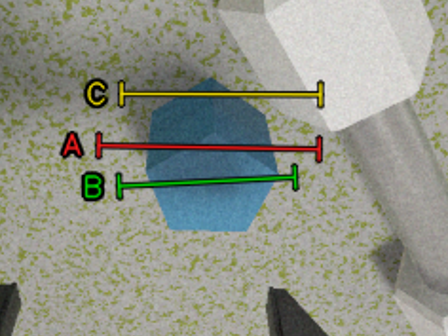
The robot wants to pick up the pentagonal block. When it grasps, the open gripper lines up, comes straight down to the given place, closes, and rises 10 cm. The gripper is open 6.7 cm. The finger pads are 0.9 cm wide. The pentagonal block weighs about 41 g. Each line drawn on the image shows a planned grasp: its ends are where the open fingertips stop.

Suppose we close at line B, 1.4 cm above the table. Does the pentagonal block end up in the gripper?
Yes.
